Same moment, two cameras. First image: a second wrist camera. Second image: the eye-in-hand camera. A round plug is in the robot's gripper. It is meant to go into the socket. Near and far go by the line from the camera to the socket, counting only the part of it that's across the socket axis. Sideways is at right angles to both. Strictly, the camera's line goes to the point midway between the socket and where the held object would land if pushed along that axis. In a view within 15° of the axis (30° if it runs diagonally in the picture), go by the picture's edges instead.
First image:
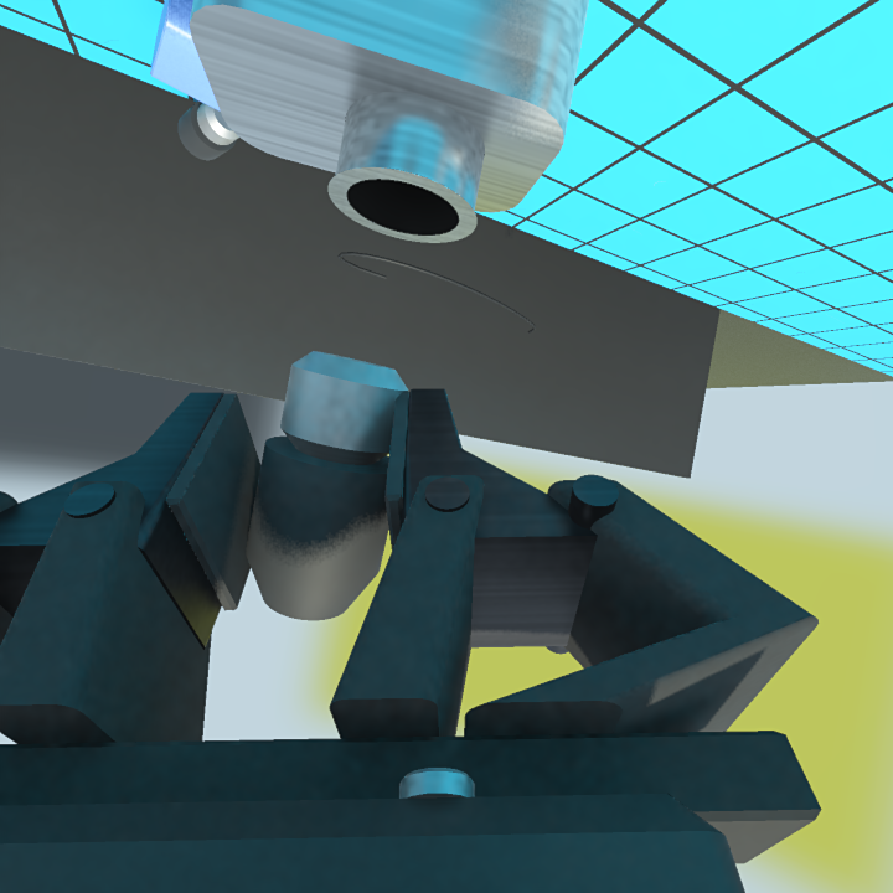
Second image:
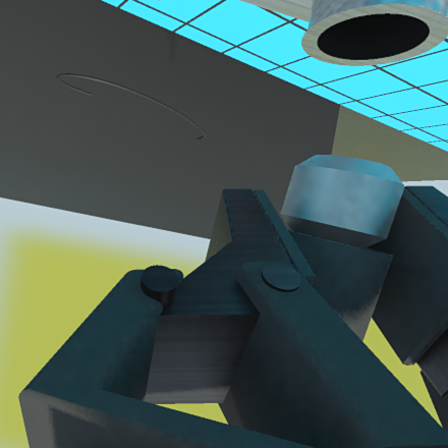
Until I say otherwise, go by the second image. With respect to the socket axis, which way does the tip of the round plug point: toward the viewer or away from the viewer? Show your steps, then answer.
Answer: If it were straight, the round plug would be seen about 77° from end-on
It's seen about 82° from end-on
Its rear end leans 82 - 77 = 5° away from the viewer, so its tip points toward the viewer
Answer: toward
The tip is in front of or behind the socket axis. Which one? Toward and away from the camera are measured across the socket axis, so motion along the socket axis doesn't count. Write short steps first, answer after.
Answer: The second image: tip at (351,162), socket at (369,38)
The first image: tip at (355,360), socket at (403,209)
Let g be the gap along the axis, d the offset away from the second image's camera, and s the offset to the right in the second image
s ≈ 0.5 mm
In the second image it looks 19.8 mm out along the axis: 0.9 g + 0.45 d = 19.8
In the first image it looks -3.0 mm across the axis (right is positive): 0.65 d + 0.76 s = -3.0
Solving: g = 24.6 mm, d = -5.2 mm
Answer: in front
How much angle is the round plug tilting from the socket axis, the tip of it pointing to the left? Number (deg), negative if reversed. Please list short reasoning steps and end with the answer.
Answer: Tip at (351,162)
20 mm back along its center line: (316,270)
If it were straight, that would be at (331,274)
The difference has a component of 15.8 px to the left
At about 6.46 px/mm, that's 15.8 / 6.46 = 2.4 mm
Its rear end leans asin(2.4 / 20) = 7° that way, so its tip points to the right
Answer: -7
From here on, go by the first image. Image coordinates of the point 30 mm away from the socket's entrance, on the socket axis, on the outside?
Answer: (369,401)
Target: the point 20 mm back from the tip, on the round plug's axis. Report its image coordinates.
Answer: (328,491)
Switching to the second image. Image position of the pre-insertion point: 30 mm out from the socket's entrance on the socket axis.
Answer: (341,196)
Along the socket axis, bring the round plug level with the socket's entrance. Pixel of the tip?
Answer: (375,24)
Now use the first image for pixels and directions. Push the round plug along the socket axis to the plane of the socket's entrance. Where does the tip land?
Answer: (385,191)
